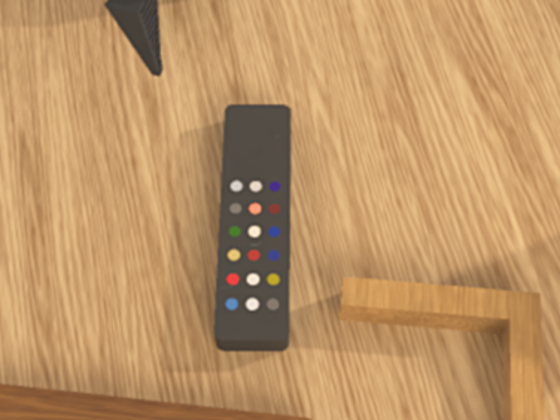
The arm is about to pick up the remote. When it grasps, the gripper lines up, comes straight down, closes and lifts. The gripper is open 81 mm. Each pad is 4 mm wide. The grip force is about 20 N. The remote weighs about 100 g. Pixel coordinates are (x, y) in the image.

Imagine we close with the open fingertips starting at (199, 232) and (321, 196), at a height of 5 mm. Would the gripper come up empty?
No.
